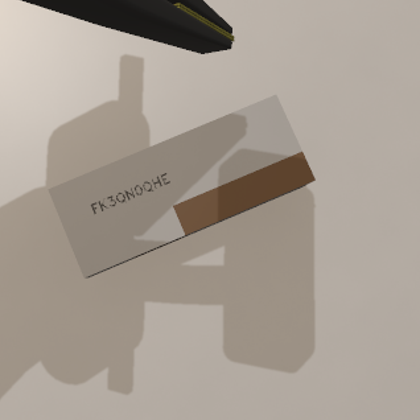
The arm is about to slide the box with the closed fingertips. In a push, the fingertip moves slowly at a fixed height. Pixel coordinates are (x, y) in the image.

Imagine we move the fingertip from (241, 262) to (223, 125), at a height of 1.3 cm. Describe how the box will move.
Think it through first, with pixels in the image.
In the image, it goes mostly up.
The center of mass is at (180, 188).
The push's line passes right of the center of mass.
Pushing up, right of the center of mass, turns it counterclockwise.
Answer: It slides, and turns counterclockwise by about 40° (seen from above).
